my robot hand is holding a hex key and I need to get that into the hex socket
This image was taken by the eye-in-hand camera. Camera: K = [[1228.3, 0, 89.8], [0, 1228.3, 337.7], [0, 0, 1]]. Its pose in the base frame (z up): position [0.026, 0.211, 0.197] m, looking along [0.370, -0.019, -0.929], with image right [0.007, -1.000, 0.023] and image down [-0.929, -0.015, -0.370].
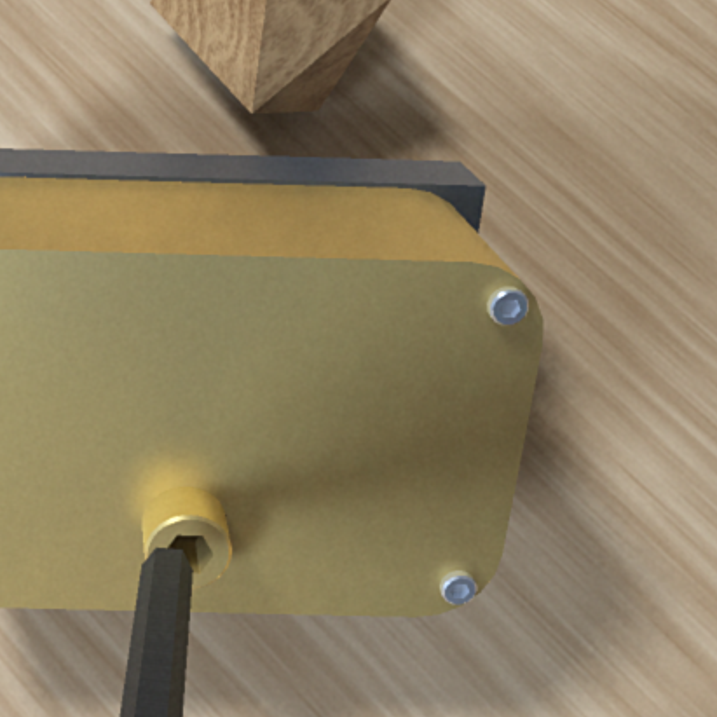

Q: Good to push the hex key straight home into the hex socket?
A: No. Swing the hex key's back end 7° to the right and 2° away from the viewer, pivoting on its tip. Move the hex key 0.28 cm to the right and 0.46 cm away from the viewer. Then slide it straight in.
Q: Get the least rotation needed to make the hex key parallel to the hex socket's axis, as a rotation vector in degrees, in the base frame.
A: [5, -1, 5]
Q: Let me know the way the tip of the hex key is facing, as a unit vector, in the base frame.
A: [0.68, -0.13, -0.72]
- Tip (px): (167, 566)
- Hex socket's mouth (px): (188, 554)
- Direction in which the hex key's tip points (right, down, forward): [0.12, -0.37, 0.92]
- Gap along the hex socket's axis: 0.90 cm
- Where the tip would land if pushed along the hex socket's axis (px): (163, 526)
